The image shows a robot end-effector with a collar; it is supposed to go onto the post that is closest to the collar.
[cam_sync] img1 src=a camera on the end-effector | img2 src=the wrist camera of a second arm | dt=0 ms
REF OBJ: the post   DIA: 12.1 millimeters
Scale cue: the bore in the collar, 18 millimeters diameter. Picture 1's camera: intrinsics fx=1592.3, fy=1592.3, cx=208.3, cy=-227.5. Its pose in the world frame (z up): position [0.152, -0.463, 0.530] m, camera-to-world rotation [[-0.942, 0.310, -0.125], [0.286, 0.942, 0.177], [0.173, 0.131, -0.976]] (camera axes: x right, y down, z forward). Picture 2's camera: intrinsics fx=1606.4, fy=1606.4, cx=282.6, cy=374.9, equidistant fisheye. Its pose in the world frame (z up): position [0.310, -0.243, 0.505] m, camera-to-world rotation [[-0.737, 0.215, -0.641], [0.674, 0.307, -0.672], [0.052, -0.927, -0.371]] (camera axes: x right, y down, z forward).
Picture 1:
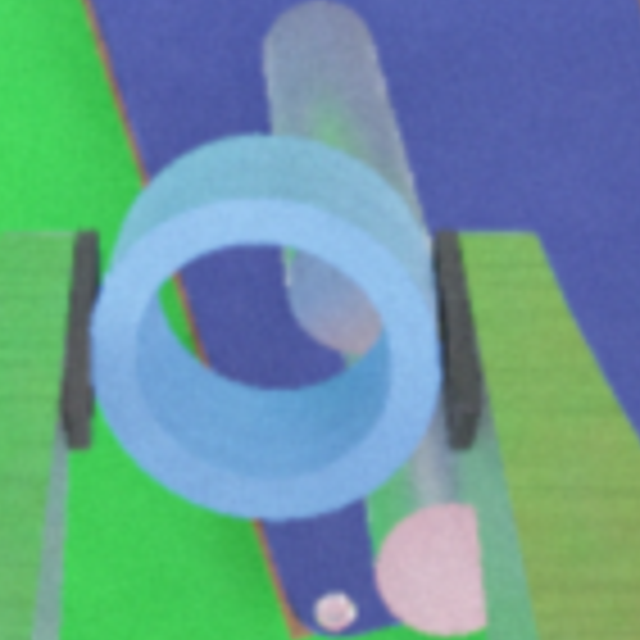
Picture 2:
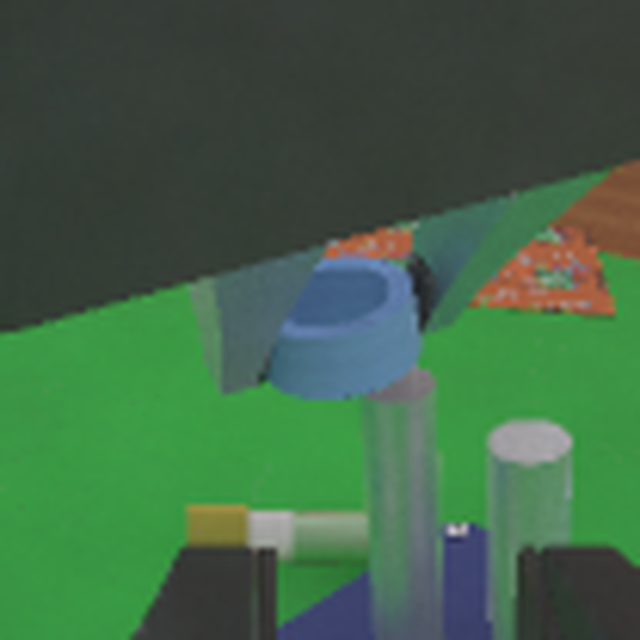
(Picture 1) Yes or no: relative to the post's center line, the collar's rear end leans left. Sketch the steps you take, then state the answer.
Leading end at (272, 283)
10 mm back along its center line: (263, 354)
If it were straight, that would be at (278, 354)
The difference has a component of 14.5 px left
At about 14.27 px/mm, that's 14.5 / 14.27 = 1.0 mm
Its rear end leans asin(1.0 / 10) = 6° that way, so its leading end points right
Final answer: Yes
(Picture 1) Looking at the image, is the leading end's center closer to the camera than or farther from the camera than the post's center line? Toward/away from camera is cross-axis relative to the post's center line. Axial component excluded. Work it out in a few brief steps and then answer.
Picture 1: leading end at (272, 283), post at (362, 284)
Picture 2: leading end at (342, 357), post at (396, 383)
Let g be the gap along the axis, d the offset away from picture 1's camera, and s the offset to the right in picture 1
s ≈ -7.0 mm
In picture 1 it looks -1.2 mm out along the axis: 0.48 g + 0.87 d + 0.05 s = -1.2
In picture 2 it looks 4.5 mm out along the axis: 0.87 g - 0.4 d + 0.29 s = 4.5
Solving: g = 5.6 mm, d = -4.1 mm
Final answer: Closer
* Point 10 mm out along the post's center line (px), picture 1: (375, 351)
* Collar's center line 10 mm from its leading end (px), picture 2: (332, 301)
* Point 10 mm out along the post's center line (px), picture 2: (393, 326)
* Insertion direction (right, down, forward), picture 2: [0.08, 0.87, 0.48]
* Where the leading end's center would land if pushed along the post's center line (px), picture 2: (345, 389)
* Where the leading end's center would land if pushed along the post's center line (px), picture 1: (269, 248)
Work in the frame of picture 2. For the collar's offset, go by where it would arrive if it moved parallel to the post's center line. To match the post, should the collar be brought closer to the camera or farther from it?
Farther
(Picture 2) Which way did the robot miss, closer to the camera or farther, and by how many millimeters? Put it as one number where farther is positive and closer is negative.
-0.6 mm
